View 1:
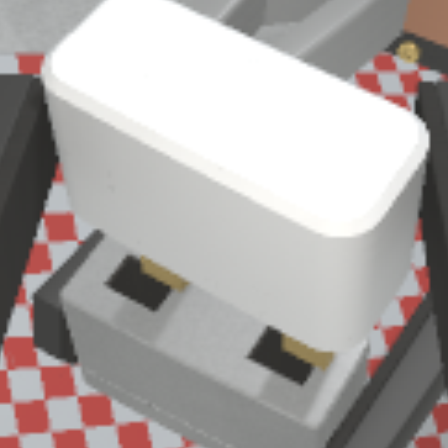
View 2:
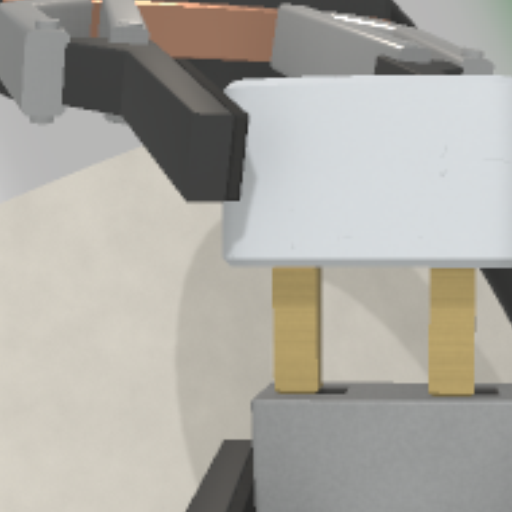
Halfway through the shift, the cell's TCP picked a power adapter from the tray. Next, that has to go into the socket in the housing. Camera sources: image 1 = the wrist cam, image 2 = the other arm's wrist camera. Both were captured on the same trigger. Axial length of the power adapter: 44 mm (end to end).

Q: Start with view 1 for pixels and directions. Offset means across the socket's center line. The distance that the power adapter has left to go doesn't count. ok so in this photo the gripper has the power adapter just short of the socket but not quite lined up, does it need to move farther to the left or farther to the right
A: farther to the left
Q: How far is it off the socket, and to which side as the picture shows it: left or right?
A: 4 mm to the right
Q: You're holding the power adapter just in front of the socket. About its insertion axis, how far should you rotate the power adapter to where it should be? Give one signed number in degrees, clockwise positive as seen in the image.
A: -2.8°
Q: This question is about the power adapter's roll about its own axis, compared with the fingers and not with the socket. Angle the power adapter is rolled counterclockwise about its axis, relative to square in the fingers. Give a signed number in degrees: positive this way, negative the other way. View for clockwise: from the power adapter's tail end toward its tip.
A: -31.5
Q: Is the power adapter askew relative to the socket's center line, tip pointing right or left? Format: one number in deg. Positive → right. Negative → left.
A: 0.0
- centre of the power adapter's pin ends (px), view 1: (239, 311)
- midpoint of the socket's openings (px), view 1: (212, 318)
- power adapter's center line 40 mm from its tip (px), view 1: (230, 119)
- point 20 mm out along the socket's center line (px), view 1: (204, 233)
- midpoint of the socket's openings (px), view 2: (394, 391)
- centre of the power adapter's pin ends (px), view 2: (374, 393)
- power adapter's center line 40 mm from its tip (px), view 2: (375, 111)
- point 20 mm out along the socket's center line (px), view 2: (394, 253)
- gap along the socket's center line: 0.000 m
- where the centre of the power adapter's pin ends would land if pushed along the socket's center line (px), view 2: (374, 394)
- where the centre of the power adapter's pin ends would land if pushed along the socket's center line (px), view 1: (239, 312)
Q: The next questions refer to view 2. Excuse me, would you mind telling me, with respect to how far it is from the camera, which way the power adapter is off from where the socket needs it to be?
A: Too near the camera
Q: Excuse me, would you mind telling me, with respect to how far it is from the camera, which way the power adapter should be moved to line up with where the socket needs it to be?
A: Farther from the camera
